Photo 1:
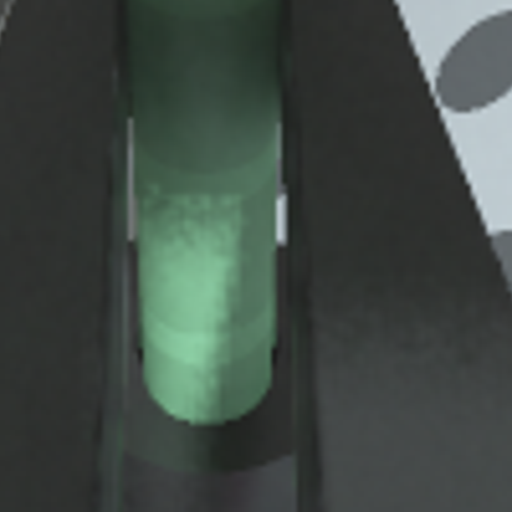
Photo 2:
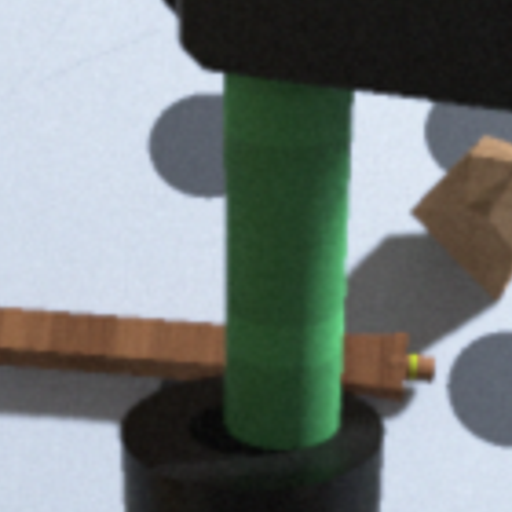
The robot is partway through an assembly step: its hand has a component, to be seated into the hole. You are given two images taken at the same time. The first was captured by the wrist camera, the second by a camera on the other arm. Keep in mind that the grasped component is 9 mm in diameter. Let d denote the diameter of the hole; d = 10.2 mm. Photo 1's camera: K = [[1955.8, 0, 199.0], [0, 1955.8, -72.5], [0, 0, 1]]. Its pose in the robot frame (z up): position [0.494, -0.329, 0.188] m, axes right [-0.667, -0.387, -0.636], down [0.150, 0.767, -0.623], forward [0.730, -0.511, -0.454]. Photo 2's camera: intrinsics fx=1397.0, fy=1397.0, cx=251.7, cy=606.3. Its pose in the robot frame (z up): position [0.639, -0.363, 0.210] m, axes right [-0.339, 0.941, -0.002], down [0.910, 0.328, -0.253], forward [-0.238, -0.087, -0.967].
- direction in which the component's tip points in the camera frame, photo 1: [0.01, 0.73, 0.68]
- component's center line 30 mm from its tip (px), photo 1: (204, 77)
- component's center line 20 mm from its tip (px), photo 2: (287, 172)
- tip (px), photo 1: (207, 367)
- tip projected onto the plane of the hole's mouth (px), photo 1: (207, 370)
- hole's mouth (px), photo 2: (252, 427)
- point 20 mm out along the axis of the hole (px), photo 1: (219, 159)
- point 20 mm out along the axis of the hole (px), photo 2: (252, 174)
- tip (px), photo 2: (282, 421)
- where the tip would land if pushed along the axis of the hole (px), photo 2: (281, 425)
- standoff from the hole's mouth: 0.4 mm
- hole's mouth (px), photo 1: (207, 342)
